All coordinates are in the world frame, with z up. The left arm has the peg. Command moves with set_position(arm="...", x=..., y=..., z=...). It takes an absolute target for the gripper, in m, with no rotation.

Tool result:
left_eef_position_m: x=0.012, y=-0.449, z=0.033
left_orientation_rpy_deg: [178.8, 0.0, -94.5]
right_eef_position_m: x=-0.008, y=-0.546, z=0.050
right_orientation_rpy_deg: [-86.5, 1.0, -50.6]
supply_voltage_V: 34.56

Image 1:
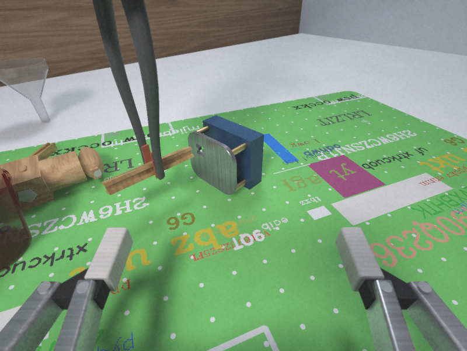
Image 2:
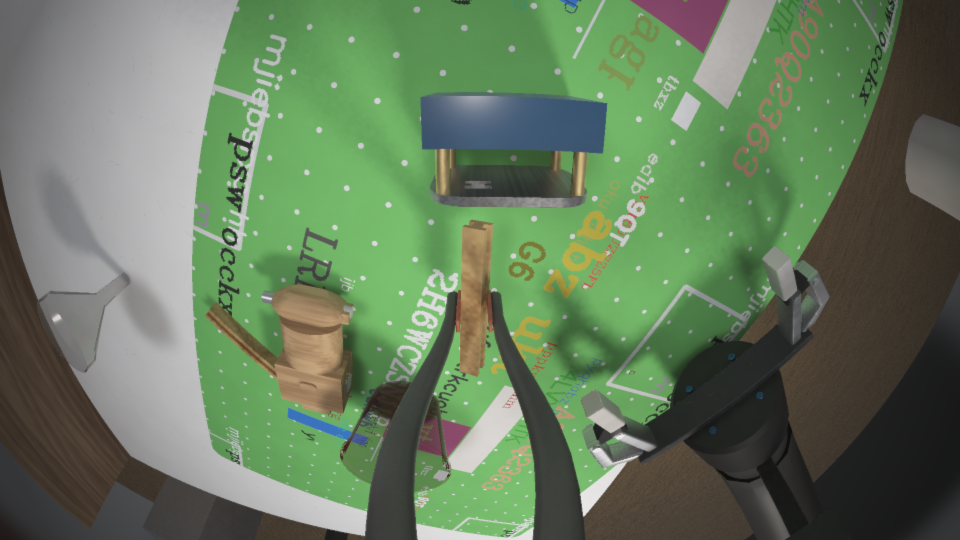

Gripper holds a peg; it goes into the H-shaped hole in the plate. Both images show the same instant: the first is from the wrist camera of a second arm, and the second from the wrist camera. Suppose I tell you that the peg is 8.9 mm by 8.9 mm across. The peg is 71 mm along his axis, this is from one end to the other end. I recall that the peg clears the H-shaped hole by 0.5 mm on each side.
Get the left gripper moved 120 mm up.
set_position(arm="left", x=0.012, y=-0.449, z=0.153)
